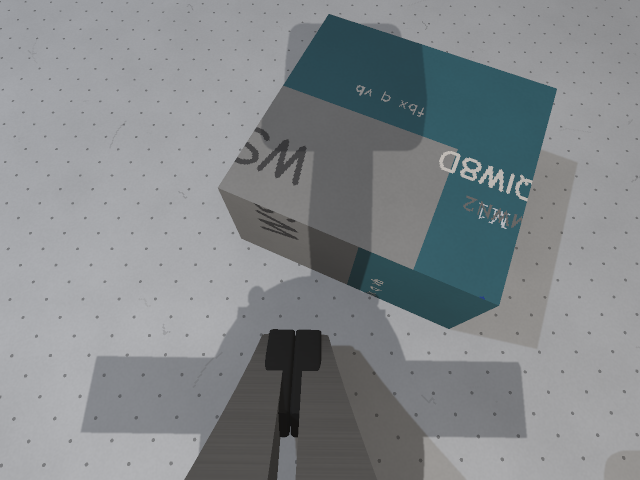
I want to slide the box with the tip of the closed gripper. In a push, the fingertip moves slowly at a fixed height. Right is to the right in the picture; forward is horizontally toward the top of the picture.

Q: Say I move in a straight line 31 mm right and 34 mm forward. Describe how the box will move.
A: It slides, and turns counterclockwise by about 15° (seen from above).
